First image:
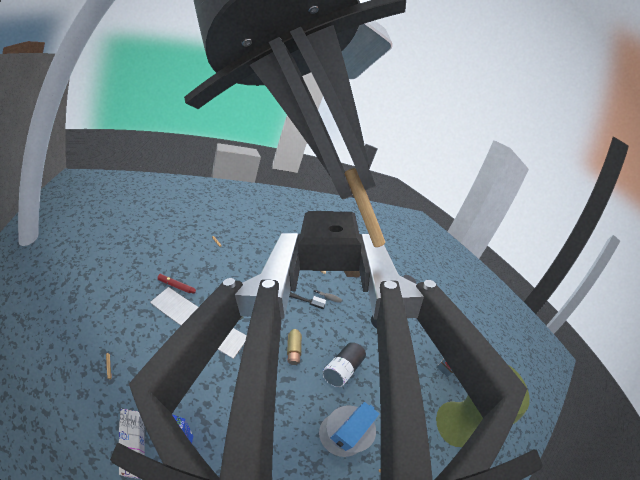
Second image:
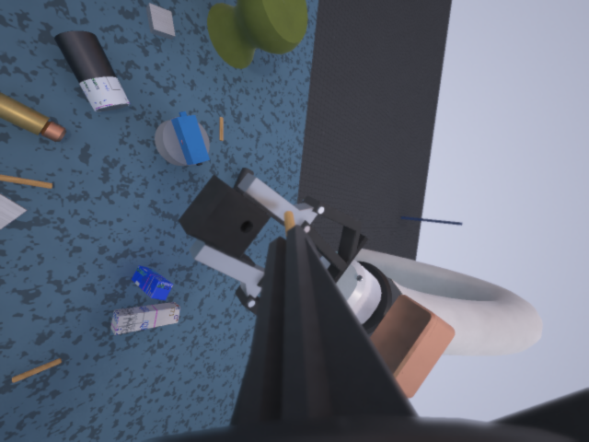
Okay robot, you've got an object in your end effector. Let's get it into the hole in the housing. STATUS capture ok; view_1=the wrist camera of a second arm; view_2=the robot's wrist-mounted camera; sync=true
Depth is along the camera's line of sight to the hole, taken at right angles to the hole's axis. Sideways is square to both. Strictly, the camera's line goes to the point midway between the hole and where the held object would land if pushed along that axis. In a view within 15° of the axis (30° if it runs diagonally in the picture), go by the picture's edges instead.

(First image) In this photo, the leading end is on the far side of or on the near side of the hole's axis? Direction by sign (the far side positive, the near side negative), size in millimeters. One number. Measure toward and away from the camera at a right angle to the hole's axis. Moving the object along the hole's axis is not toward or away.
-14.5
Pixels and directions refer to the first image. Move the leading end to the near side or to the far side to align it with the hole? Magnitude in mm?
14.5 mm to the far side
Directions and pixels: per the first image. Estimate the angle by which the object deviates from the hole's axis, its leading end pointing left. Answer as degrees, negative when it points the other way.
-25
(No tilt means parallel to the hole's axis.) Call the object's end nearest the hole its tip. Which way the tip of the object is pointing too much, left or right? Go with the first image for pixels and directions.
It points too much to the right.
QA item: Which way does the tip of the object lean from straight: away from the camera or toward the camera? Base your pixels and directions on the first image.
The tip leans 19° toward the camera.
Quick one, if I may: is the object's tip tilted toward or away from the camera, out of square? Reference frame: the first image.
Toward
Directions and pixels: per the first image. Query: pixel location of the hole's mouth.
[335, 228]
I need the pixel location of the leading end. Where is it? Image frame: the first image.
[379, 245]
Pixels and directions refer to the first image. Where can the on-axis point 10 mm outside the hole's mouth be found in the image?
[336, 209]
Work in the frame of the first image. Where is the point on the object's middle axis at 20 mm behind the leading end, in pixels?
[362, 200]
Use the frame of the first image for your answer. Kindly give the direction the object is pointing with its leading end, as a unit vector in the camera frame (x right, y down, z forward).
[0.38, 0.91, 0.13]
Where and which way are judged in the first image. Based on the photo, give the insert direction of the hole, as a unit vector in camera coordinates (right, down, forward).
[0.00, 0.86, 0.51]
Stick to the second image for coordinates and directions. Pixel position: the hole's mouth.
[246, 226]
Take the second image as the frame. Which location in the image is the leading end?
[288, 214]
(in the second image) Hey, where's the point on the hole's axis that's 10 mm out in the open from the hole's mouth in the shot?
[256, 236]
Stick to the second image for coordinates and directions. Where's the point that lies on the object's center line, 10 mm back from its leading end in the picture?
[289, 223]
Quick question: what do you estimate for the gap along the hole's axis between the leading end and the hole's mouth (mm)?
1.2
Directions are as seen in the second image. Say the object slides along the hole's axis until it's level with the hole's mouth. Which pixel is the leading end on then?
[287, 213]
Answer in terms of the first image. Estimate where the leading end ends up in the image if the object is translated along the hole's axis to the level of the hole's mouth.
[379, 247]
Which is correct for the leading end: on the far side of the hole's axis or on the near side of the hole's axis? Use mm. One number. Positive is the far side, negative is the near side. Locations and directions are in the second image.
16.2
